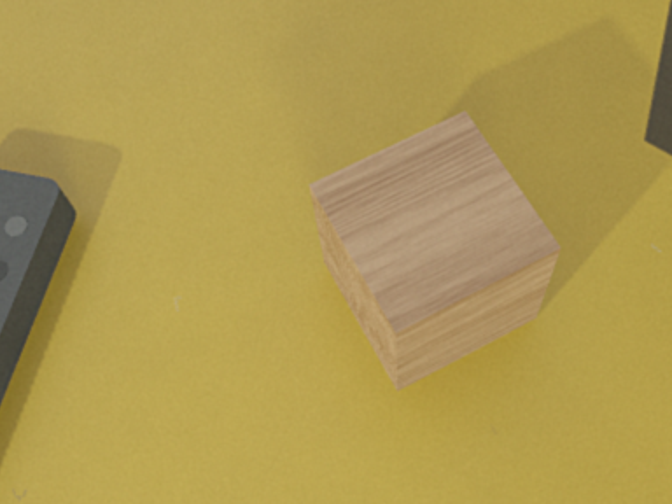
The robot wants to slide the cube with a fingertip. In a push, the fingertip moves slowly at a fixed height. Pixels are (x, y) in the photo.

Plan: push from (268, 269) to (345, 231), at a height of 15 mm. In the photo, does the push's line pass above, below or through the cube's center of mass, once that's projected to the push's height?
Above it

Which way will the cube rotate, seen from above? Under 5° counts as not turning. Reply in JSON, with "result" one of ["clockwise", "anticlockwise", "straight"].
{"result": "clockwise"}
